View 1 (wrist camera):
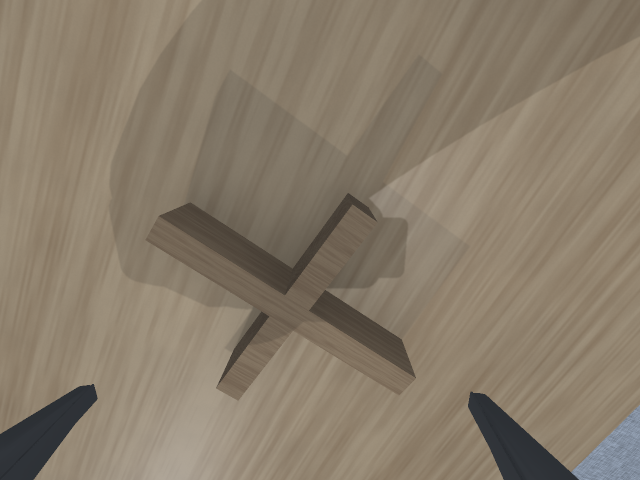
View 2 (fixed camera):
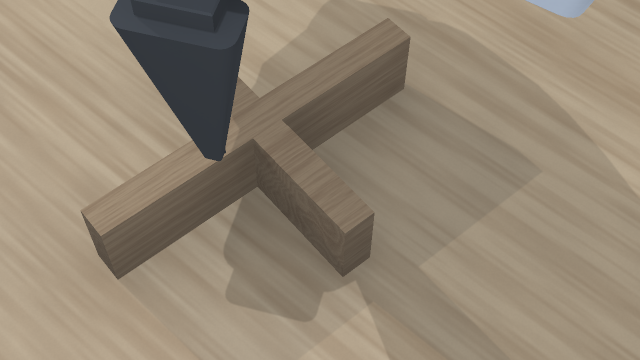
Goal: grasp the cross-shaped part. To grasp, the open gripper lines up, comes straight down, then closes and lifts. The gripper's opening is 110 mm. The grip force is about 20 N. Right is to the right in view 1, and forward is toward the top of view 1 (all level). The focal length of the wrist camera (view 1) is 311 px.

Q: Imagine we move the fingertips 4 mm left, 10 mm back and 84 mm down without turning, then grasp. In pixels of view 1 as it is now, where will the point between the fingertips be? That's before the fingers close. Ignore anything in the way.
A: (295, 293)

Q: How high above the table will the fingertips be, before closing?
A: 14 mm

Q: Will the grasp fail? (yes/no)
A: no
